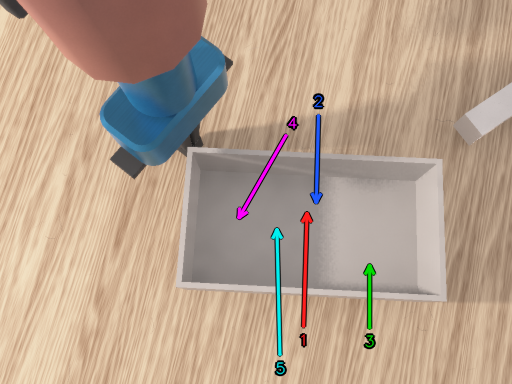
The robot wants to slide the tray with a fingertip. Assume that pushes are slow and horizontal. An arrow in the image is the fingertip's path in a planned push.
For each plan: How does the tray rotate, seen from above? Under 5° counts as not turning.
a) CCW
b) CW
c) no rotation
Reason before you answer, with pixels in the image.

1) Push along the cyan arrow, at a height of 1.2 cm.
Center of mass: (307, 228)
Path: (279, 354) to (276, 229)
Looking along the push, its line passes 2.5 cm left of the center of mass.
Pushing on the left turns it clockwise.
Answer: b
